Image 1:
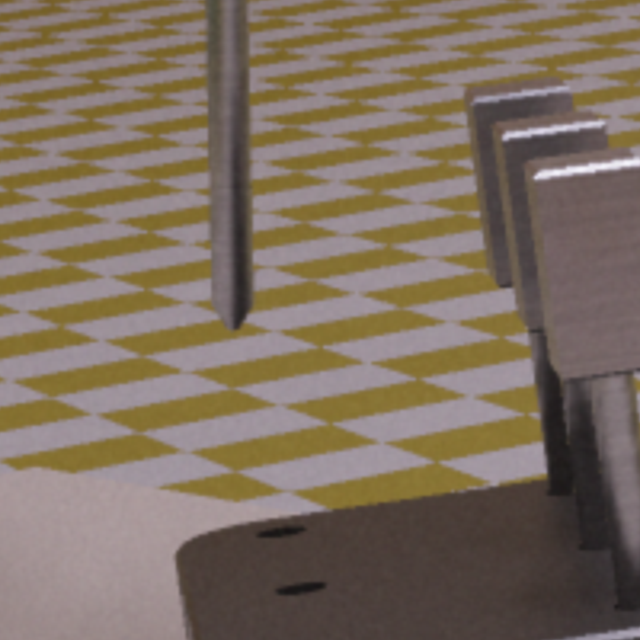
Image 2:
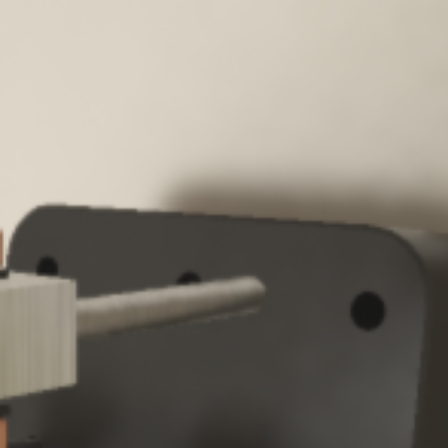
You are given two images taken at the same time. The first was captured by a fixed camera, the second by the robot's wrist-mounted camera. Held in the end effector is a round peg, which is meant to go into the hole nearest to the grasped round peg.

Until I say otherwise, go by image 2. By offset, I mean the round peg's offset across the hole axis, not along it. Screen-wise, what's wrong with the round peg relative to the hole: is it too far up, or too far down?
It's too far up on the screen.
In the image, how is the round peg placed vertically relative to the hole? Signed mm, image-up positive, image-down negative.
+2.2 mm
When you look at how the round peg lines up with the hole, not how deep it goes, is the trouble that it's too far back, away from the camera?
Yes
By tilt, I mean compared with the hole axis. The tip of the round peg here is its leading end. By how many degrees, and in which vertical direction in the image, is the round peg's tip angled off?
7° up
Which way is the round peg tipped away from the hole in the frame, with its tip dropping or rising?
rising
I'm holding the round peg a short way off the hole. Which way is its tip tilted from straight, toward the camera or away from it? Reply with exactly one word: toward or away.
toward
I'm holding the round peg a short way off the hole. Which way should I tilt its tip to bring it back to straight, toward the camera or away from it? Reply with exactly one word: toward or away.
away
